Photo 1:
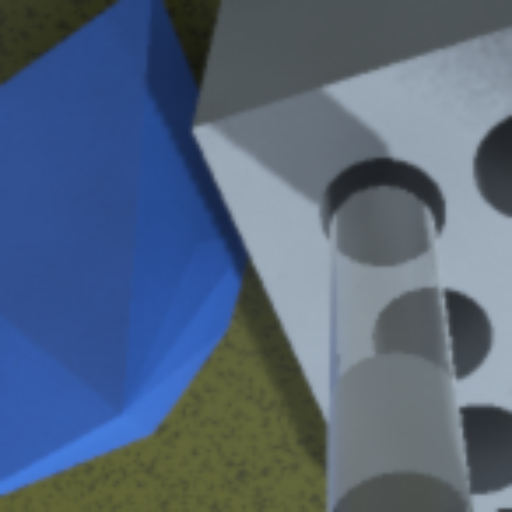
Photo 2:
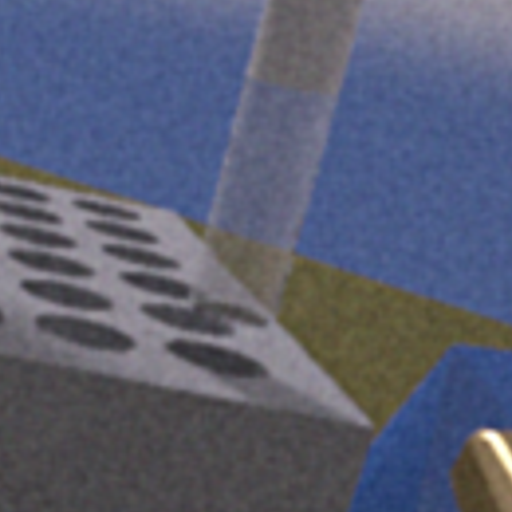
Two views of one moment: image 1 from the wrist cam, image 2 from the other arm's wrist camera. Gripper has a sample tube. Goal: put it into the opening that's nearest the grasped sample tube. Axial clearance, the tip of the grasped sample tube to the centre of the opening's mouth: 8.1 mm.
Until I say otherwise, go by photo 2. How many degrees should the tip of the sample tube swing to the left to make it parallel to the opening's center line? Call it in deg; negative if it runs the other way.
1

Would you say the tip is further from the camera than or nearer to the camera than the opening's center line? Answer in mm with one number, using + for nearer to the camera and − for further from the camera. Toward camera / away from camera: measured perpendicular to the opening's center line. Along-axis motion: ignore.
3

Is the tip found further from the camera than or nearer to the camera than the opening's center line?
nearer
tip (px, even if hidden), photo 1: [382, 228]
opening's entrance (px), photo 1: [382, 213]
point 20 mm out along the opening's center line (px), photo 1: [385, 301]
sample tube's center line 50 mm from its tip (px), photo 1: [399, 502]
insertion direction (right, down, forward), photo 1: [-0.01, -0.45, 0.89]
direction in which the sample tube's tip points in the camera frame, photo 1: [-0.03, -0.43, 0.90]
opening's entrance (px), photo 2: [216, 358]
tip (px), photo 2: [230, 313]
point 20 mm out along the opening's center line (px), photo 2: [252, 236]
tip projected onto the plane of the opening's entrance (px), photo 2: [216, 362]
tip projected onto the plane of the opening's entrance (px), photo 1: [381, 195]
